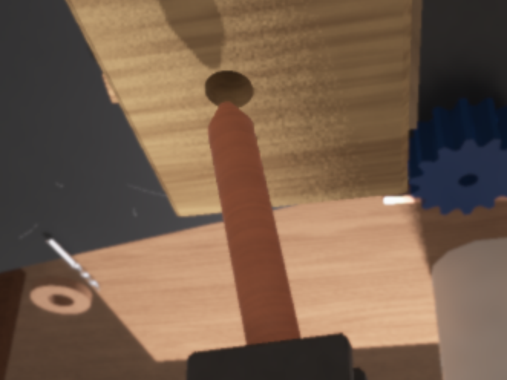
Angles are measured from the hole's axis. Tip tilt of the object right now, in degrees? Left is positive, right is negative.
+11°
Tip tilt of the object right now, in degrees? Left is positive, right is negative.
+11°
